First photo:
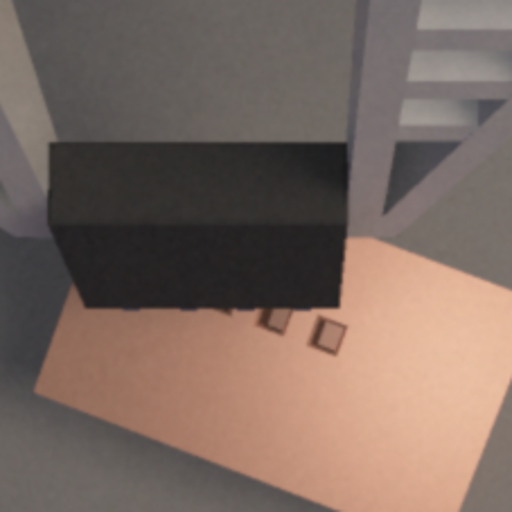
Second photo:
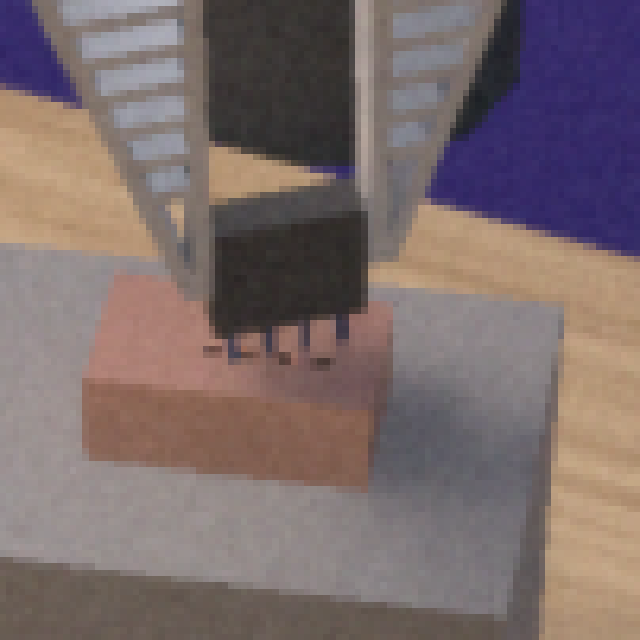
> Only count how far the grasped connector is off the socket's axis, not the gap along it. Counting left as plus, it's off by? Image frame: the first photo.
3 mm
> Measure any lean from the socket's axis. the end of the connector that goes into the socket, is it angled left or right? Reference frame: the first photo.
left
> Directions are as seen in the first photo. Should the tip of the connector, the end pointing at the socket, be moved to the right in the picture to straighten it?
Yes
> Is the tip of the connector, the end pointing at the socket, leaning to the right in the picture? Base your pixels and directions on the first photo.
No
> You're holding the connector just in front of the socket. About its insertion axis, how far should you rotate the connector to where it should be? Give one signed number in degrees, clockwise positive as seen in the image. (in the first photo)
+22°
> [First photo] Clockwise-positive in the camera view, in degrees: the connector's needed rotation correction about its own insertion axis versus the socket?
22°
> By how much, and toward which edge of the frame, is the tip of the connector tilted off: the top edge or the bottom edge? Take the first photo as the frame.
14° toward the bottom edge
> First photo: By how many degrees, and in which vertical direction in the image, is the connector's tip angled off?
14° down
